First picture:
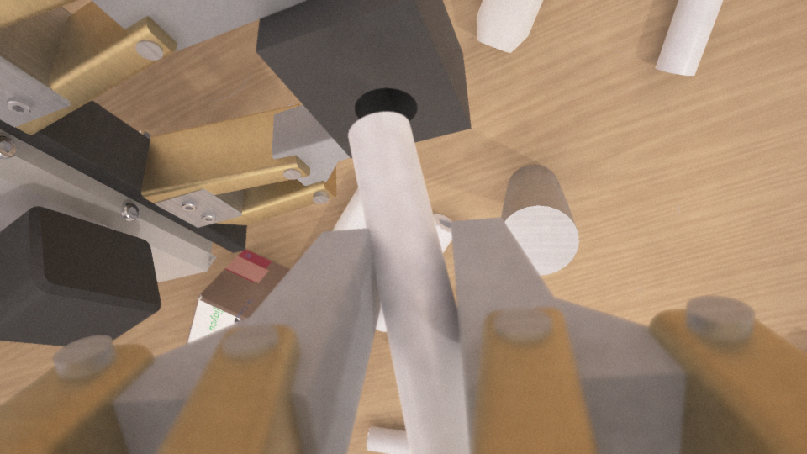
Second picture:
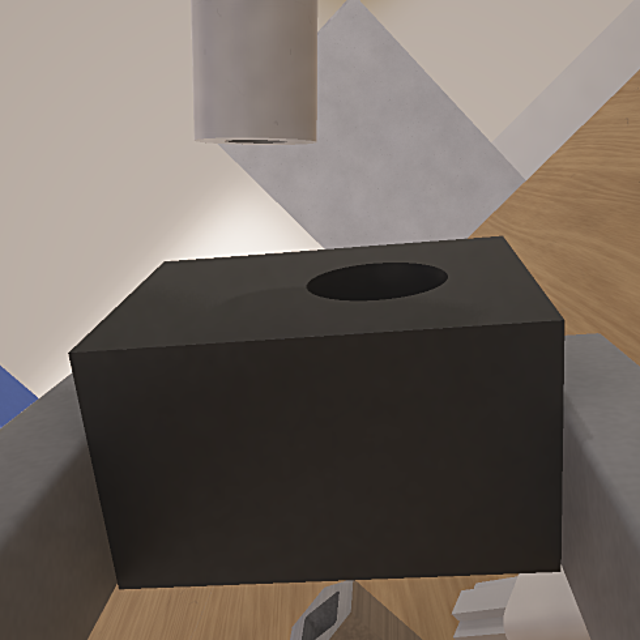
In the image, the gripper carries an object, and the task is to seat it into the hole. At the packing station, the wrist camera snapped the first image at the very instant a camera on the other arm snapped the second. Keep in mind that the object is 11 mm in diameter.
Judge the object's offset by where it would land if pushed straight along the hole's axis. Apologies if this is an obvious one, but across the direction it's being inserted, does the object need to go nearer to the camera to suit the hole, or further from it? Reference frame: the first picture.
further
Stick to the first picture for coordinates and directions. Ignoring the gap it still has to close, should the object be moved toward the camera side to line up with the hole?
No
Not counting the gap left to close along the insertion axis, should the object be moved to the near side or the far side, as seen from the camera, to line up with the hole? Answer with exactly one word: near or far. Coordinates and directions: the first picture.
far
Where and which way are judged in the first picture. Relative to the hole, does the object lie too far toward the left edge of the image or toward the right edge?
It lies too far toward the left edge.
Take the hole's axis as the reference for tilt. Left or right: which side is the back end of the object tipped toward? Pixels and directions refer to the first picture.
Right
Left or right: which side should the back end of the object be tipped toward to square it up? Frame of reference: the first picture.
Left
